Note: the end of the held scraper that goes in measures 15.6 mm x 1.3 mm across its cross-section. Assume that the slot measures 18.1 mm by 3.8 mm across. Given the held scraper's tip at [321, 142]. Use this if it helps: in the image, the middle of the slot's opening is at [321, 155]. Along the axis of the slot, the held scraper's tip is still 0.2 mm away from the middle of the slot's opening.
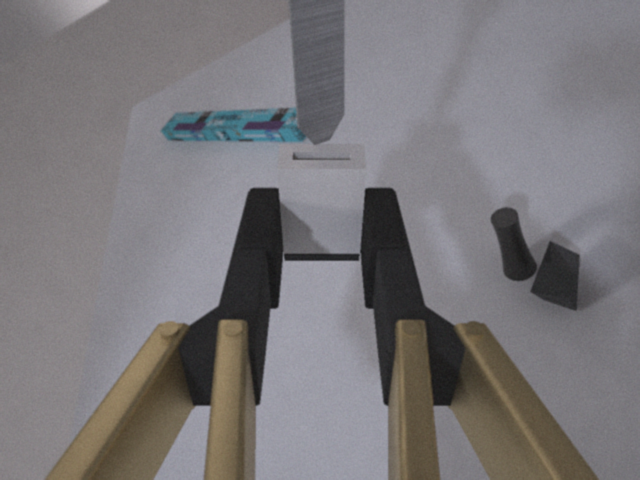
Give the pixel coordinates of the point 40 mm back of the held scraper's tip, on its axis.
[317, 17]
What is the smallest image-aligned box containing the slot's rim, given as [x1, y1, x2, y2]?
[292, 152, 351, 159]
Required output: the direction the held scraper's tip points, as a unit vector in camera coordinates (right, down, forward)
[0.03, 0.70, 0.71]
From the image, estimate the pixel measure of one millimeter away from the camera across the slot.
2.0
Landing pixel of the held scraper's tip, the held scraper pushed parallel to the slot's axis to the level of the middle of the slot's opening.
[321, 142]
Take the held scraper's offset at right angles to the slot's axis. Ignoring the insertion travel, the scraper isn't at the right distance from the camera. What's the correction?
Bring it closer to the camera.
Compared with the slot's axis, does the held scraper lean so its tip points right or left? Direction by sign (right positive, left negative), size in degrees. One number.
2
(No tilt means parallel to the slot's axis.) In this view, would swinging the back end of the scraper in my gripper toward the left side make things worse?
Yes
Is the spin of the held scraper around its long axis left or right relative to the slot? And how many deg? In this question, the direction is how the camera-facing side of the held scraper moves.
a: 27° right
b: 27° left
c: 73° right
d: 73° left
a
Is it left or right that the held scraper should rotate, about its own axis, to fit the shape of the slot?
Left
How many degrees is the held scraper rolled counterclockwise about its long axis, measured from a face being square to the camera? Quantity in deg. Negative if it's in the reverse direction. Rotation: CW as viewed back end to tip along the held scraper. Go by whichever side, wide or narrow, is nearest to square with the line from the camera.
26
